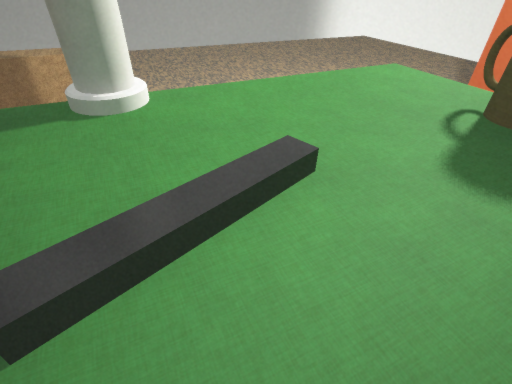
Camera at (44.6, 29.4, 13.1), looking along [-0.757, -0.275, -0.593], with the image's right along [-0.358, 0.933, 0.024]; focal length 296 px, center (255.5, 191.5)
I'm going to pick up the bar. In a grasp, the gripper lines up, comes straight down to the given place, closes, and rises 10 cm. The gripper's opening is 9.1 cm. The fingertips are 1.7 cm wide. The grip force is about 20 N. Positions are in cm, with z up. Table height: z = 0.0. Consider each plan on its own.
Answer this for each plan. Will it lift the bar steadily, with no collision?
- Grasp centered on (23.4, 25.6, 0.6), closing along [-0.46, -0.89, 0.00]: Yes
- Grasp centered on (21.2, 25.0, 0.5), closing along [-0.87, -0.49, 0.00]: No
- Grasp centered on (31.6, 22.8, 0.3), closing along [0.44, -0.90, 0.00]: No
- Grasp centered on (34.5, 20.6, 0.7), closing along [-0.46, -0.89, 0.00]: Yes
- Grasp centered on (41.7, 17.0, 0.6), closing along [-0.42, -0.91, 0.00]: Yes
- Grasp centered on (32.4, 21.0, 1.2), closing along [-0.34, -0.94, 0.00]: Yes
